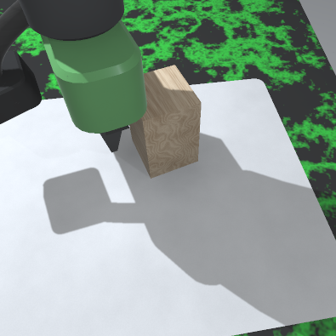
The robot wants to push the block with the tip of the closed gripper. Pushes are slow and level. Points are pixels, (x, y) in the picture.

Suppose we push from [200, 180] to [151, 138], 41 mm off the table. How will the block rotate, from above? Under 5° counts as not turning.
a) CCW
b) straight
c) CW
c
